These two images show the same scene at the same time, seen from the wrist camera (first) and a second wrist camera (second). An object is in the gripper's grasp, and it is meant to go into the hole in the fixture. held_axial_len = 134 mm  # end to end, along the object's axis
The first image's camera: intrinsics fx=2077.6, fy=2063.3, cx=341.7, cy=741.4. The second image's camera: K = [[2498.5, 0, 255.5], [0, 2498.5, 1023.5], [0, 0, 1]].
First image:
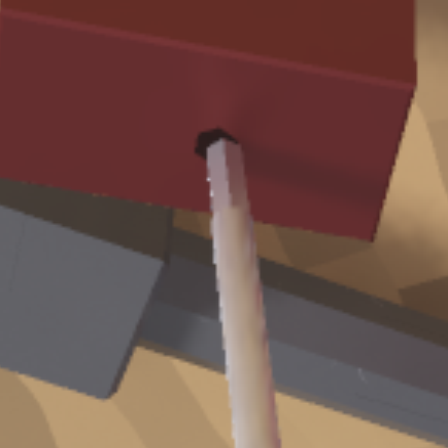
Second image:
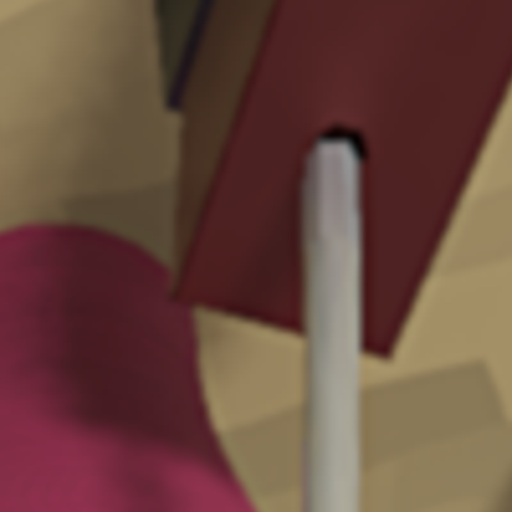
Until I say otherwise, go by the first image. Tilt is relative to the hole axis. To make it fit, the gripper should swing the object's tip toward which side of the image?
Right
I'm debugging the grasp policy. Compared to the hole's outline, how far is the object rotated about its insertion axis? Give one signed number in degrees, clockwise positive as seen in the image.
-13°
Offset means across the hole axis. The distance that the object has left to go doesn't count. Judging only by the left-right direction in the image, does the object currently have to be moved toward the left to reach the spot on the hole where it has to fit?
Yes
